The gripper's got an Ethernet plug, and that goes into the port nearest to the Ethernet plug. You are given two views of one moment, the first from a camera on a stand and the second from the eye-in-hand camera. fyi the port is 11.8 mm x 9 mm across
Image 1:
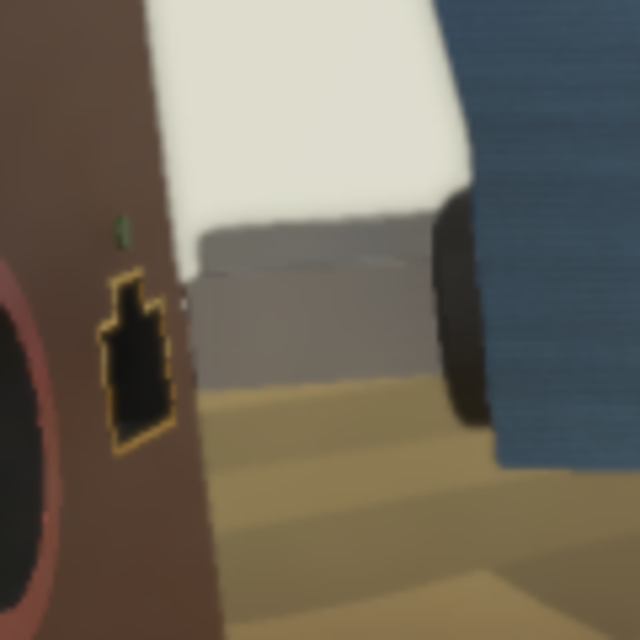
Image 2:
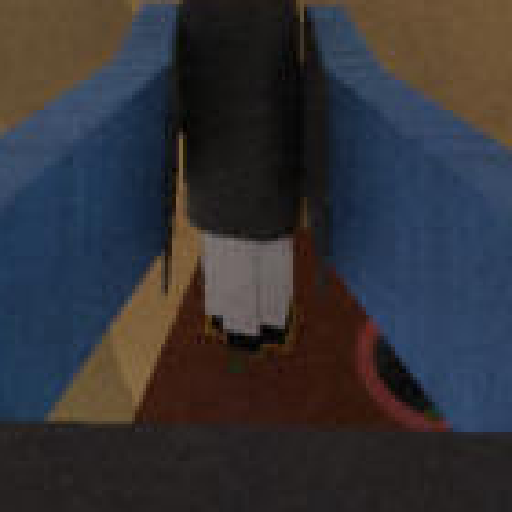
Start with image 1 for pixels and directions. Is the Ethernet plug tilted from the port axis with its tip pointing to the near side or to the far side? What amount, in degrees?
near side, 2°
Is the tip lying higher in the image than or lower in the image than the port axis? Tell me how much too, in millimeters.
higher, 2.7 mm
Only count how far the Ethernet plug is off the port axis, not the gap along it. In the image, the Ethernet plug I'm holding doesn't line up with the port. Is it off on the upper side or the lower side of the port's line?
upper
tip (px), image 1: [212, 322]
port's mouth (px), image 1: [137, 375]
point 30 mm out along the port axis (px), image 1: [635, 333]
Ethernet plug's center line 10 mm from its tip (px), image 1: [379, 310]
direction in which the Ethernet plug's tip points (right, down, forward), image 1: [-0.99, 0.07, 0.12]
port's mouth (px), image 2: [251, 320]
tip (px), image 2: [249, 304]
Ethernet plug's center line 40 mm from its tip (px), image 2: [240, 42]
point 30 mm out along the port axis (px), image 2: [249, 133]
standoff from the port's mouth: 5.1 mm
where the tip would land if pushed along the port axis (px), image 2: [250, 336]
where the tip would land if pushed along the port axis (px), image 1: [128, 329]
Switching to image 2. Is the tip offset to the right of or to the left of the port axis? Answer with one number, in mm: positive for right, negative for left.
-0.2
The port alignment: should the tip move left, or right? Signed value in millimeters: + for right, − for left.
0.2
